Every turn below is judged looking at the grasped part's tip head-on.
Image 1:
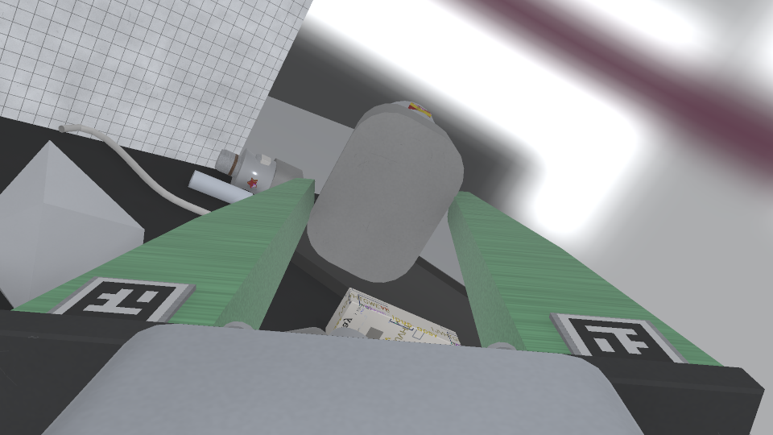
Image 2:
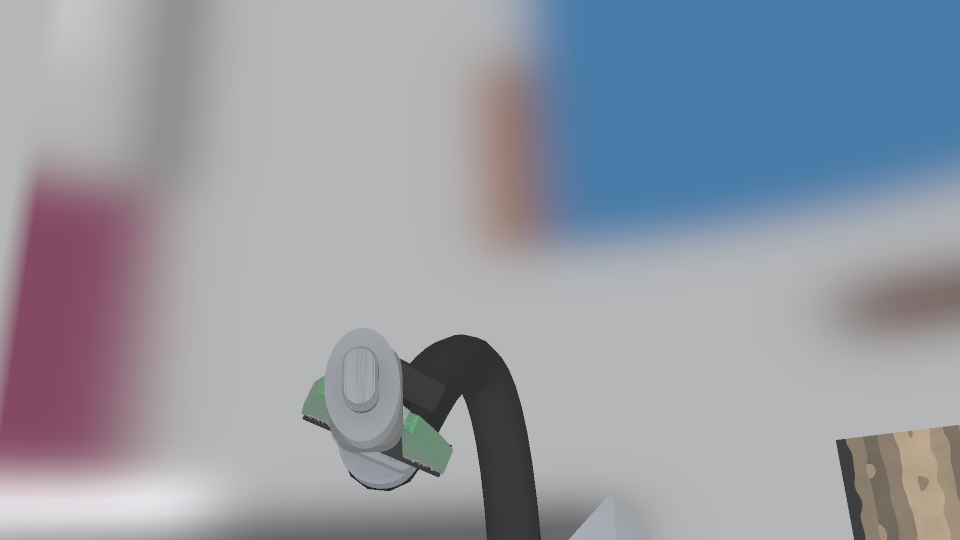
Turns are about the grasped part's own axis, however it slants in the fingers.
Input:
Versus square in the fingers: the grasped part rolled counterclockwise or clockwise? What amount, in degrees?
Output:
25° counterclockwise
